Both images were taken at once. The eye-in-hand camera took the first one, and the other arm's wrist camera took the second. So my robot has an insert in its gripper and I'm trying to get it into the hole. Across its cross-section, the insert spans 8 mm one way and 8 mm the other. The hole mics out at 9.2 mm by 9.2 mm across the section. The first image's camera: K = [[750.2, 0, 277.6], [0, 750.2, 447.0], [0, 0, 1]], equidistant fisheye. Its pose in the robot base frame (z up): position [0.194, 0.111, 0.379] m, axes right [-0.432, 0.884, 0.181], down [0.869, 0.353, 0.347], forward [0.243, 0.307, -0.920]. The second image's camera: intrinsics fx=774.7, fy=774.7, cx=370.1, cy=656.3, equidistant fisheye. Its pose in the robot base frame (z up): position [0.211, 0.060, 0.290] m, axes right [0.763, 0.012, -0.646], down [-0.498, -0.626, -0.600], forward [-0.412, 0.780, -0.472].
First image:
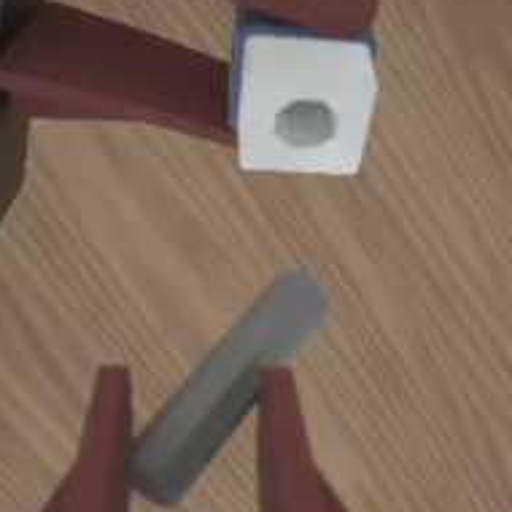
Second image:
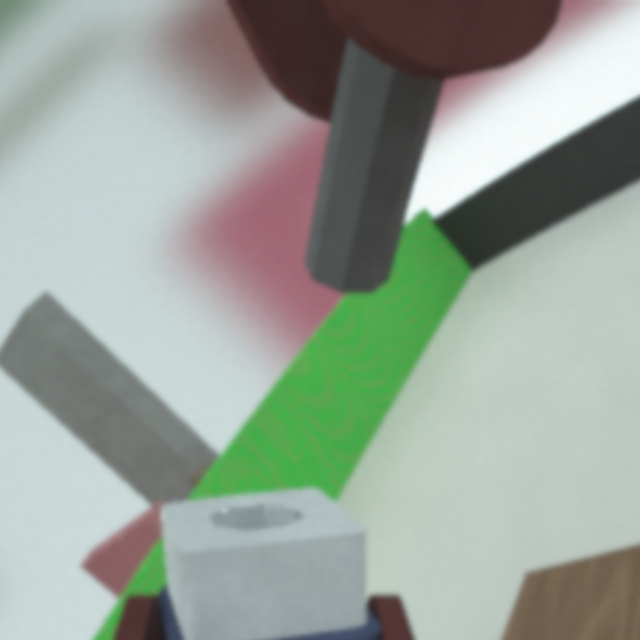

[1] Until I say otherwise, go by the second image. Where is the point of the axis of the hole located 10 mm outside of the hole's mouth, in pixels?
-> (252, 421)

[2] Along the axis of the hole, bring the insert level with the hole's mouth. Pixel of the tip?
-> (346, 509)

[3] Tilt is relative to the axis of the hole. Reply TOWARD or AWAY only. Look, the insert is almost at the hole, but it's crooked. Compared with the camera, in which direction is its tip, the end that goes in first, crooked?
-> AWAY

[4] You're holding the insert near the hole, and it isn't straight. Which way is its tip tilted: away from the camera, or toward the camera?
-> away

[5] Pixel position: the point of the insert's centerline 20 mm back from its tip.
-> (389, 89)

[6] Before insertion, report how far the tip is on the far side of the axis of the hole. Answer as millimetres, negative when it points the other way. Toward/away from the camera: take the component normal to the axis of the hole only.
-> 2

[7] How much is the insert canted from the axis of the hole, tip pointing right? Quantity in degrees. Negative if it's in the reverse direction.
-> -8

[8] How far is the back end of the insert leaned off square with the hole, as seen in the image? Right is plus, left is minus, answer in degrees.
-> 8°

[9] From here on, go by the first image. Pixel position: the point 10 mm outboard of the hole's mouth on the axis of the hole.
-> (310, 168)

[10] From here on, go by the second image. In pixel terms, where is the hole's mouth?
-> (256, 516)

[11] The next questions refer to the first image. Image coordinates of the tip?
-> (303, 293)

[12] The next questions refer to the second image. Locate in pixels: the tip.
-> (346, 273)

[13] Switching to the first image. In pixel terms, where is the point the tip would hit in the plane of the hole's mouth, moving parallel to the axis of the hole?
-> (292, 172)

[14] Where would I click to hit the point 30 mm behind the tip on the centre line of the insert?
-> (169, 454)

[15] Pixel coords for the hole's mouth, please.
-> (305, 125)

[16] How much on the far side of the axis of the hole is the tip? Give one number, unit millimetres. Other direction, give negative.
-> 9

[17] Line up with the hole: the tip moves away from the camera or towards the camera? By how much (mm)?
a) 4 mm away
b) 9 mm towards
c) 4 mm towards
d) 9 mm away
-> b
